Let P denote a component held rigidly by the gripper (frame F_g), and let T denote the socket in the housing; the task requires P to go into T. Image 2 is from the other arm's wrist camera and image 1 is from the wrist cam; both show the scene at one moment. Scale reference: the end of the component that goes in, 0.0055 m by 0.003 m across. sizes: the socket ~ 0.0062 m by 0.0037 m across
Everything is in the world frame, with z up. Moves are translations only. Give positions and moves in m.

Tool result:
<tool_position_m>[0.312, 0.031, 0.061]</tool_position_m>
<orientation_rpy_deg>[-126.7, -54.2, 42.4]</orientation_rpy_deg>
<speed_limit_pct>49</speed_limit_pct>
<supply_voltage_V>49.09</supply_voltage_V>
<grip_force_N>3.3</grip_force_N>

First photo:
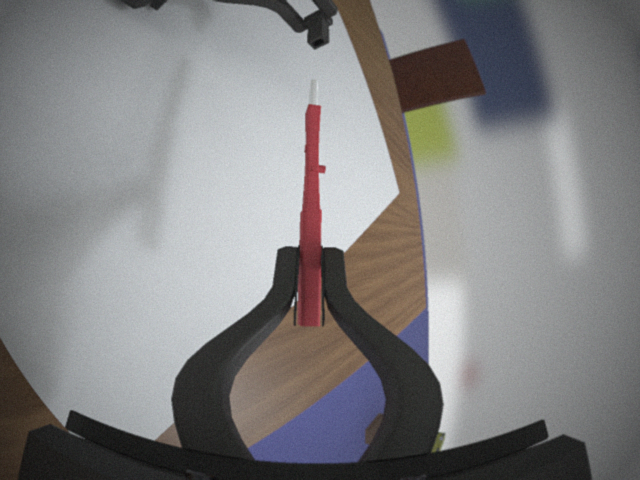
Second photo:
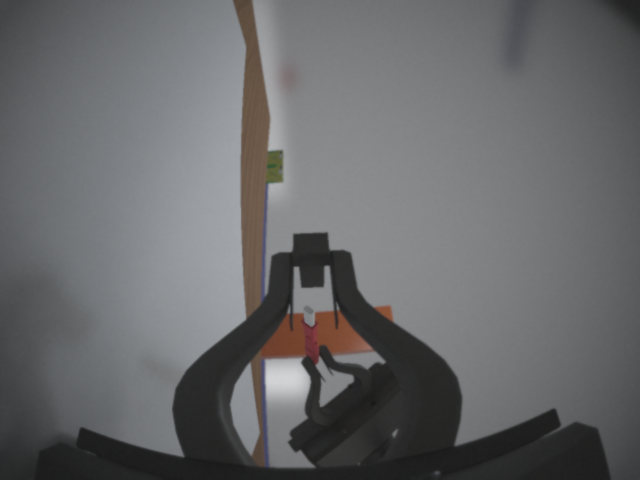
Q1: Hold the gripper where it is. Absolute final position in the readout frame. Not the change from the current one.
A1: [0.312, 0.031, 0.061]
